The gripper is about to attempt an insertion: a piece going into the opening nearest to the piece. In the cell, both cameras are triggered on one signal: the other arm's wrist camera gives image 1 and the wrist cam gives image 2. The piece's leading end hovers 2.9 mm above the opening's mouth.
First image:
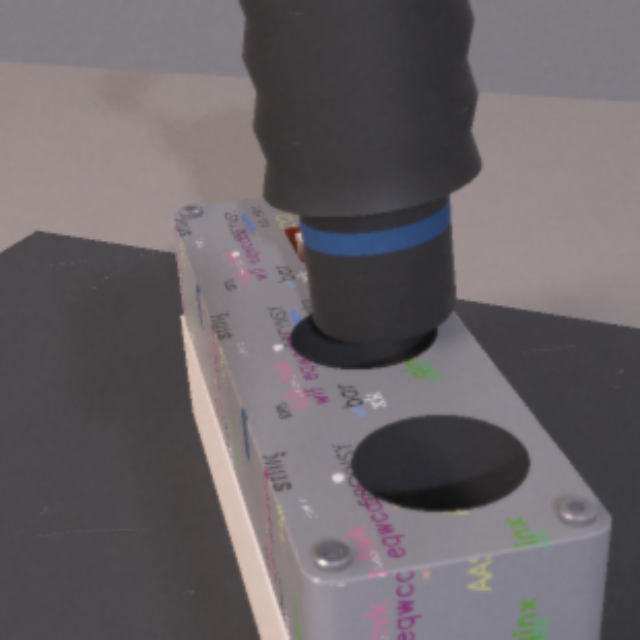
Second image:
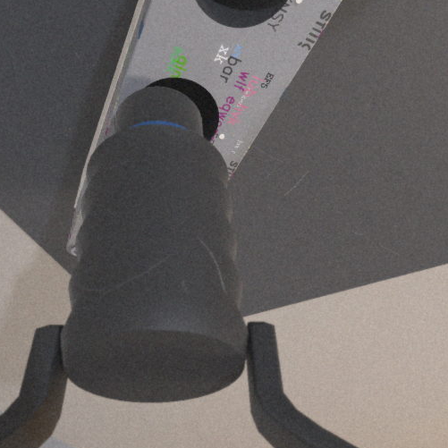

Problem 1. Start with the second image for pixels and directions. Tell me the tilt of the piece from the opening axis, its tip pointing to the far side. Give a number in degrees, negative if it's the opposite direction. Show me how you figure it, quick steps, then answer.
Tip at (158, 122)
50 mm back along its center line: (157, 229)
If it were straight, that would be at (151, 220)
The difference has a component of 8.9 px to the far side
At about 2.47 px/mm, that's 8.9 / 2.47 = 3.6 mm
Its tail end leans asin(3.6 / 50) = 4° that way, so its tip points to the near side
So: -4
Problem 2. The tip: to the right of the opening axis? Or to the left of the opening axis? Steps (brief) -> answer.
Tip at (158, 122), opening at (175, 118)
Gap along the axis ≈ 2.9 mm
Pushed straight in, it lands at (159, 118)
Its miss has a component of 16.3 px left
Scale that way ≈ 2.77 px/mm
Offset = 16.3 / 2.77 = 5.9 mm
So: left
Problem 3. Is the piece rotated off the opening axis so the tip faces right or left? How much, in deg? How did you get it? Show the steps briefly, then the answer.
Tip at (158, 122)
50 mm back along its center line: (157, 229)
If it were straight, that would be at (151, 220)
The difference has a component of 6.1 px right
At about 3.51 px/mm, that's 6.1 / 3.51 = 1.7 mm
Its tail end leans asin(1.7 / 50) = 2° that way, so its tip points left
So: 2 degrees left
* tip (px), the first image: (384, 313)
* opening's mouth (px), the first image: (363, 333)
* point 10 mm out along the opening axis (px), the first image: (361, 291)
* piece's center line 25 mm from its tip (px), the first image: (373, 202)
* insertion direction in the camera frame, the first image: [0.11, 0.82, 0.56]
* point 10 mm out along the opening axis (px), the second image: (175, 134)
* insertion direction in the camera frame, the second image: [-0.02, -0.73, 0.68]
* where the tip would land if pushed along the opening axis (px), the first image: (384, 325)
